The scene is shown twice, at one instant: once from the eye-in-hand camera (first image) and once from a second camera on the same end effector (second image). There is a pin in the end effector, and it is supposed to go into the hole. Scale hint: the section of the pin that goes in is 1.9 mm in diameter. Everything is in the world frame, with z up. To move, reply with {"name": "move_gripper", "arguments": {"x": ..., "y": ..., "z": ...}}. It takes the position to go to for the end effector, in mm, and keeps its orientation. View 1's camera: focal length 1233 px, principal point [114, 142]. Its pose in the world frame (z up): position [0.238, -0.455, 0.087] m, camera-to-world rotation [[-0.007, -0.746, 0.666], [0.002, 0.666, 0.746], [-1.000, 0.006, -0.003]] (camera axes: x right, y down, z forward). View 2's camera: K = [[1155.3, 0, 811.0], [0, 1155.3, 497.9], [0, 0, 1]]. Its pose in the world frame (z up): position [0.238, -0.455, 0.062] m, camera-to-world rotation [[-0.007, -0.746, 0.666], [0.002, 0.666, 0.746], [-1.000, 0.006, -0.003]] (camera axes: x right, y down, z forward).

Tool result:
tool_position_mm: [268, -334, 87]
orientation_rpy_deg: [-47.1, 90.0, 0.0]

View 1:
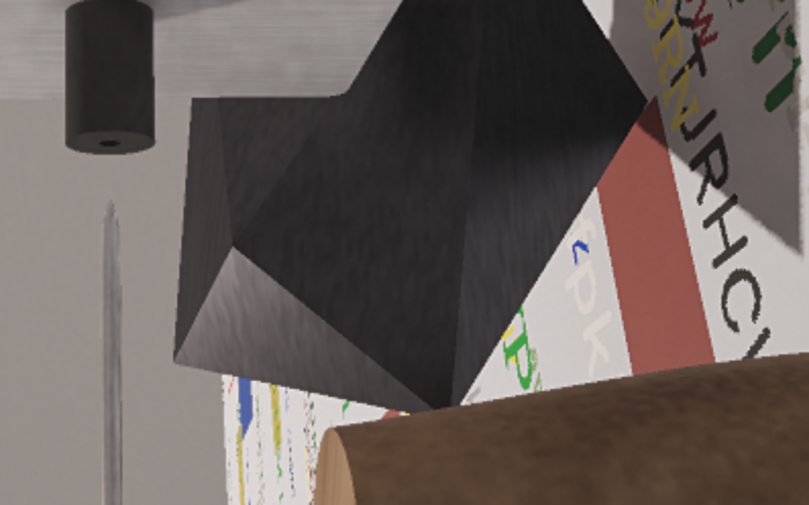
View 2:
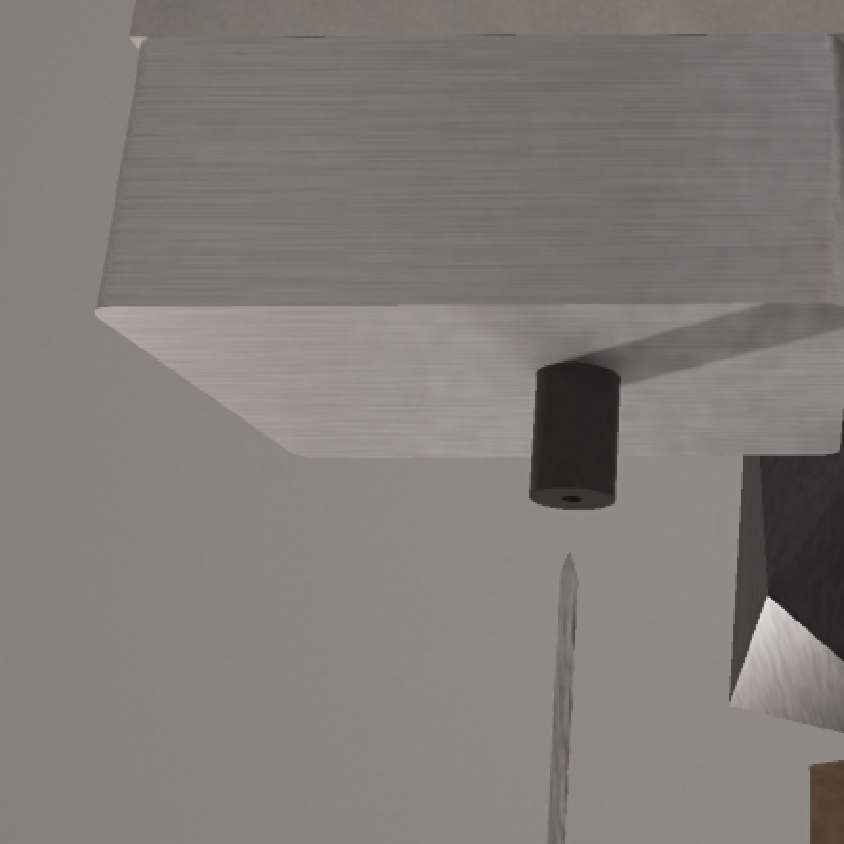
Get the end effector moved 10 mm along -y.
{"name": "move_gripper", "arguments": {"x": 268, "y": -344, "z": 87}}

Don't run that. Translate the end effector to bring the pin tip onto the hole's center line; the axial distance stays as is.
{"name": "move_gripper", "arguments": {"x": 268, "y": -334, "z": 87}}
